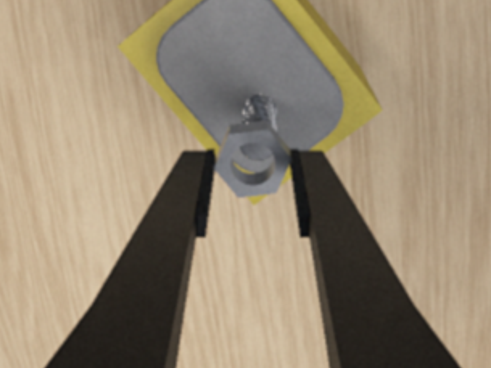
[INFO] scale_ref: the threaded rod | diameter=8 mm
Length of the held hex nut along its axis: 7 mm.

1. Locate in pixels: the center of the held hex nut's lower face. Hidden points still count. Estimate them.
[252, 153]
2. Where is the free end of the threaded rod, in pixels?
[257, 143]
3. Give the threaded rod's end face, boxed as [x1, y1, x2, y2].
[239, 126, 276, 161]
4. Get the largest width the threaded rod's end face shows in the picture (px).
37
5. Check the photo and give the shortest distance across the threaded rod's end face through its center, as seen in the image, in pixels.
35
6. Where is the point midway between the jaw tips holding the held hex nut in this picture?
[252, 158]
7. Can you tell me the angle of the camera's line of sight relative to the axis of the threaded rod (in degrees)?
17.6
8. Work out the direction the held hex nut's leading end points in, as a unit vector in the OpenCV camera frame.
[-0.01, -0.34, 0.94]
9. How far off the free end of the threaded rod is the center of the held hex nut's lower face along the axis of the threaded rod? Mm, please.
9.8 mm
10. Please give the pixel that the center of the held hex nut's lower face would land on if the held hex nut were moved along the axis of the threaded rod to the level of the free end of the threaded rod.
[254, 138]
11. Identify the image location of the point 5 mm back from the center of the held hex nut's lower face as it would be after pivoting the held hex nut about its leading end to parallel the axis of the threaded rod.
[251, 161]
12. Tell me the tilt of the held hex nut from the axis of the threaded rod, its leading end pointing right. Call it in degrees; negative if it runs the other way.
-2.1
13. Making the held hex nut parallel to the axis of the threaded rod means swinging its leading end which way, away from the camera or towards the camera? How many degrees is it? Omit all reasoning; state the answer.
0.2° towards
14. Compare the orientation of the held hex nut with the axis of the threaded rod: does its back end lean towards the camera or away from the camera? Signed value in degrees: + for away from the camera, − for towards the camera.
-0.2
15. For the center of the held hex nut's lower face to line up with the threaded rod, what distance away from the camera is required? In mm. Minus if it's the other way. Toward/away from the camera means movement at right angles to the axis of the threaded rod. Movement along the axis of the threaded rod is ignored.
1.1
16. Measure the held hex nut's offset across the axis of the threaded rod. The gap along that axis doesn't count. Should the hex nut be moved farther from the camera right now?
Yes
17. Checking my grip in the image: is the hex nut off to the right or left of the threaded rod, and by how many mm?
Left, 0.9 mm
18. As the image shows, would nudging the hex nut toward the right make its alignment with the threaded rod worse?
No
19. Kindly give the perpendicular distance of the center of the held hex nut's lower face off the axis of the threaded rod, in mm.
1.4
